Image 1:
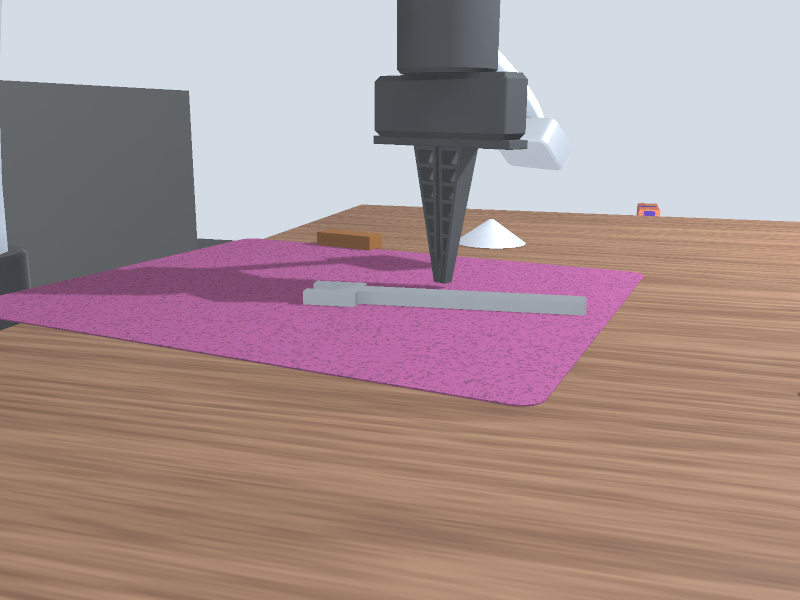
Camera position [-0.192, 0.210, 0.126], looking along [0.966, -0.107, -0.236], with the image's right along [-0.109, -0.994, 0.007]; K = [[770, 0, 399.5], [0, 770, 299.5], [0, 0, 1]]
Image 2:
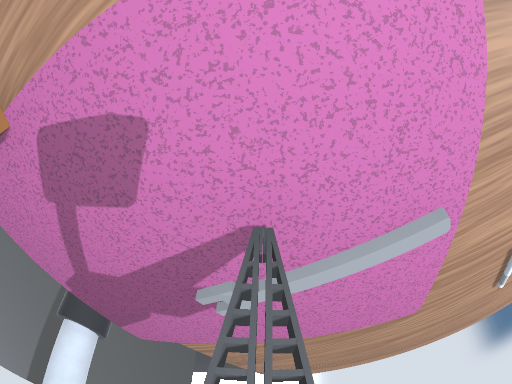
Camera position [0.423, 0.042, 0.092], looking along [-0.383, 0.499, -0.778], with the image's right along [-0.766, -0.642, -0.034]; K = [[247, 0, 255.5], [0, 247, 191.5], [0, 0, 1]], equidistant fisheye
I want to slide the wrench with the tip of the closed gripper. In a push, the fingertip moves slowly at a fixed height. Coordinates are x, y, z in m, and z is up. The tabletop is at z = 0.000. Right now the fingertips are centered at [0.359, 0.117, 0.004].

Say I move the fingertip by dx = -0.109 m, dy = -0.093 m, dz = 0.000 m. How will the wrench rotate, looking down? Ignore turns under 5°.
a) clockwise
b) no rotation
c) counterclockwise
a

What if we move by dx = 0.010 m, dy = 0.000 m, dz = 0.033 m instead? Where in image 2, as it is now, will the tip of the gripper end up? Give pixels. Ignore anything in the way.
[244, 280]

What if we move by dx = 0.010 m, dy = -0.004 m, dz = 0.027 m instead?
[252, 263]

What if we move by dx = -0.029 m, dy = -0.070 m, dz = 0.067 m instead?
[466, 306]
